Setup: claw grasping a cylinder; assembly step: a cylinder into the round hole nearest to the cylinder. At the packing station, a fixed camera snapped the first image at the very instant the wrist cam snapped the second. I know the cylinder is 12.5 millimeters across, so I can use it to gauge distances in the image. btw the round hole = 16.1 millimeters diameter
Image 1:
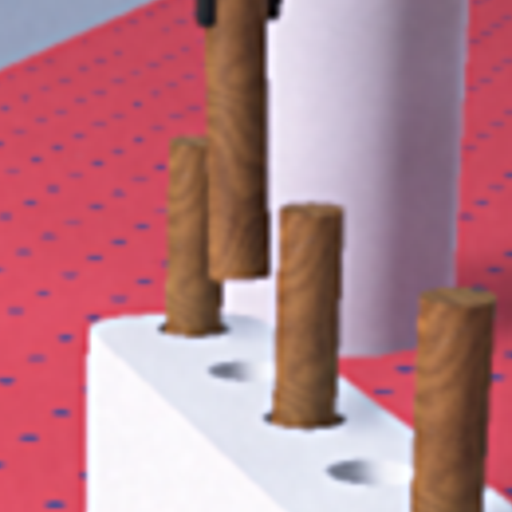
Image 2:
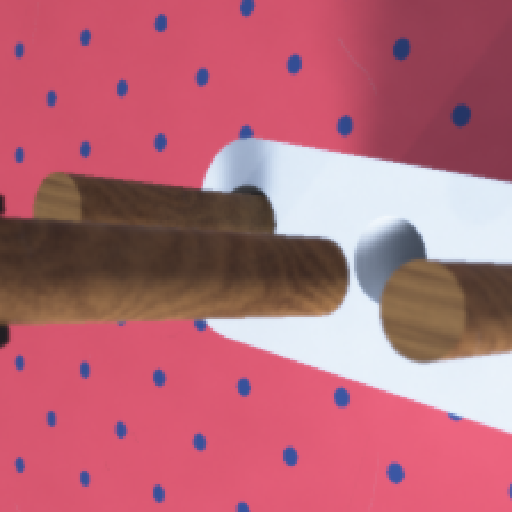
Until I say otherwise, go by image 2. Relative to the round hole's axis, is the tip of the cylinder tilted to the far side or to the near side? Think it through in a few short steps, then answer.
If it were straight, the cylinder would be seen about 40° from end-on
It's seen about 46° from end-on
Its back end leans 46 - 40 = 6° to the far side, so its tip points to the near side
=> Near side
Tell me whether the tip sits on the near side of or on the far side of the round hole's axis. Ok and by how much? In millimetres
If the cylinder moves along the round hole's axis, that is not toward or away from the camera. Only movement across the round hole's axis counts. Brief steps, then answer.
Image 2: tip at [321, 276], round hole at [389, 261]
Image 1: tip at [240, 277], round hole at [245, 371]
Let g be the gap along the axis, d the offset away from image 2's camera, and s the offset downward in image 2
s ≈ 2.9 mm
In image 2 it looks 10.6 mm out along the axis: 0.59 g + 0.81 d - 0.01 s = 10.6
In image 1 it looks 19.2 mm out along the axis: 0.96 g + 0.23 d - 0.13 s = 19.2
Solving: g = 20.9 mm, d = -2.1 mm
=> 2.1 mm to the near side
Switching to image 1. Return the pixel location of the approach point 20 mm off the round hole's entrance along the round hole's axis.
[248, 277]
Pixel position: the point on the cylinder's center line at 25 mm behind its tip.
[238, 155]
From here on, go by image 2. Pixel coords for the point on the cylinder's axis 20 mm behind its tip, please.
[219, 274]
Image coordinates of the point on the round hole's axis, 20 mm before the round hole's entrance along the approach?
[316, 258]
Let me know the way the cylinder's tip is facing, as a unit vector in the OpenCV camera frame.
[0.61, -0.02, 0.79]
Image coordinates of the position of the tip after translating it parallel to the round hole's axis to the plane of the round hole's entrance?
[397, 277]
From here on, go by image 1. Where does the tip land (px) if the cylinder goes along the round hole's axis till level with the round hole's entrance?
[237, 374]
